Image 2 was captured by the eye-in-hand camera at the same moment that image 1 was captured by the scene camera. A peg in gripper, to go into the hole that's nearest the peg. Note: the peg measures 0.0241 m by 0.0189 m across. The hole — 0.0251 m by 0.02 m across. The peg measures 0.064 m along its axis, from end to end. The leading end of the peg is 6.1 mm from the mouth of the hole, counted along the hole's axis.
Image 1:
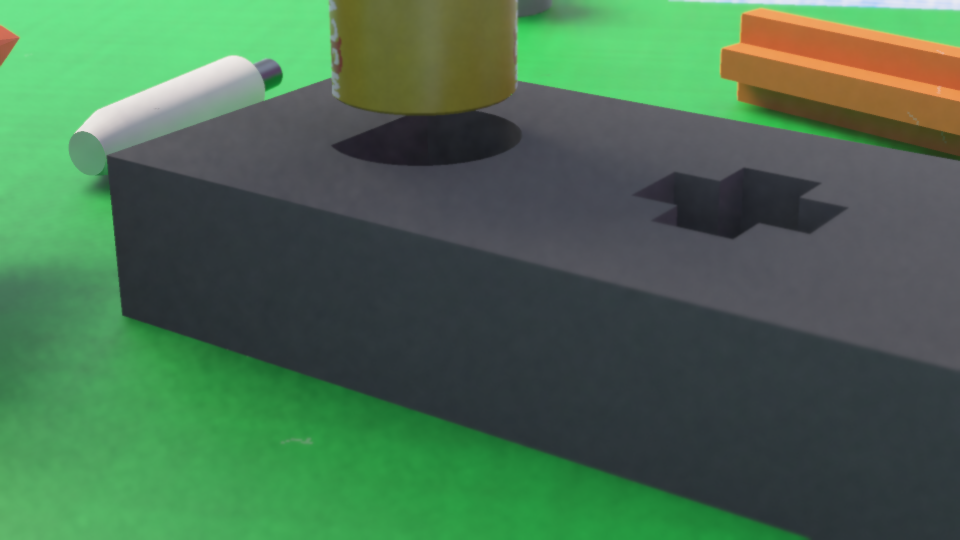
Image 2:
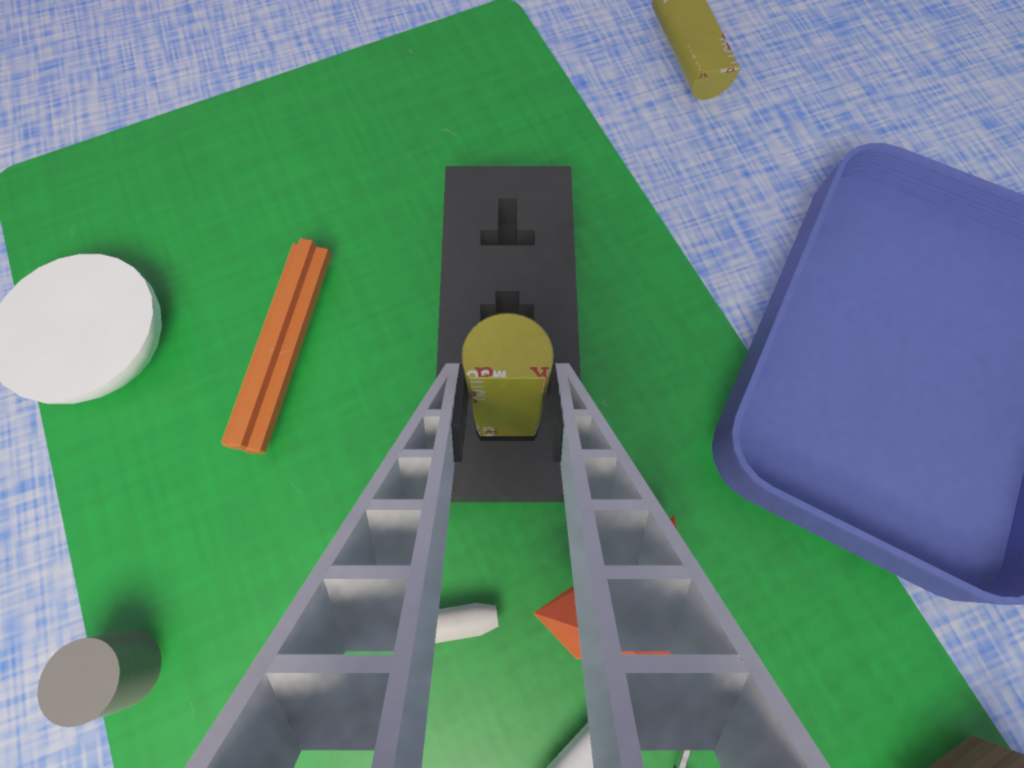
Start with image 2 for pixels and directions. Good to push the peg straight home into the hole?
Yes. It's lined up and straight, so guide it straight in.
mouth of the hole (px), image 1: [425, 135]
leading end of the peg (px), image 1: [423, 88]
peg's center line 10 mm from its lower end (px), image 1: [421, 12]
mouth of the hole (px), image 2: [507, 421]
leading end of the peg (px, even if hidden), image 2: [507, 418]
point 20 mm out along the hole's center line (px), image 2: [507, 407]
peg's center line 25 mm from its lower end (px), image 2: [507, 398]
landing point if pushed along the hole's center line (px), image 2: [507, 422]
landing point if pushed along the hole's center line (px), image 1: [424, 134]
